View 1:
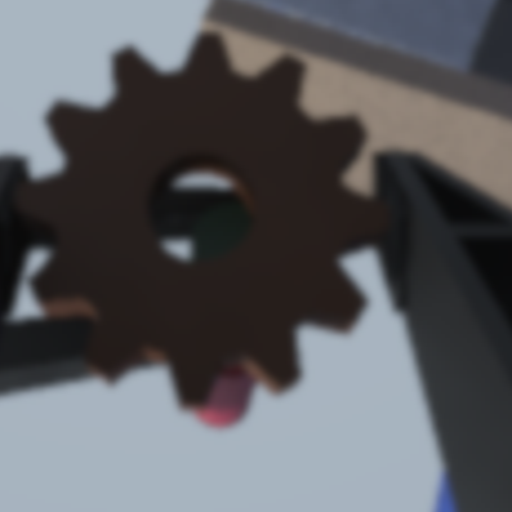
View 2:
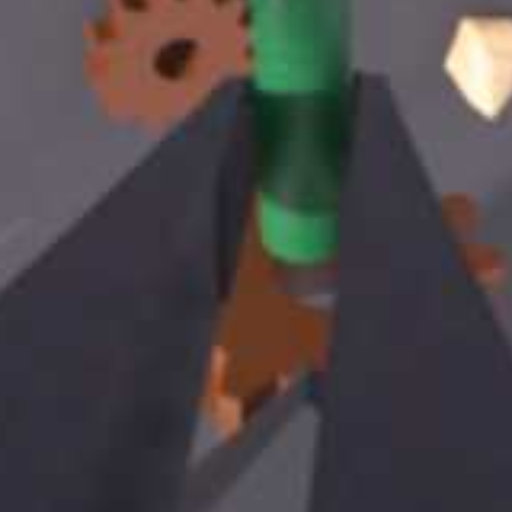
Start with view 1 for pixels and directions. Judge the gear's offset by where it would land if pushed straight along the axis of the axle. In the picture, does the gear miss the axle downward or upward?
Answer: It misses upward in the picture.

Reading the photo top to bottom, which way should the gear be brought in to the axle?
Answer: Toward the bottom

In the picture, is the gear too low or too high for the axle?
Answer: It's too high in the picture.

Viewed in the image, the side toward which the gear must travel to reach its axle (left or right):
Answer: Right

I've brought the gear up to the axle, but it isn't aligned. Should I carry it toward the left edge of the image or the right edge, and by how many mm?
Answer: The right edge, 3.5 mm

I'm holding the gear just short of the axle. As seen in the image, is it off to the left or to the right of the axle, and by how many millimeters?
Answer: To the left, 3.5 mm
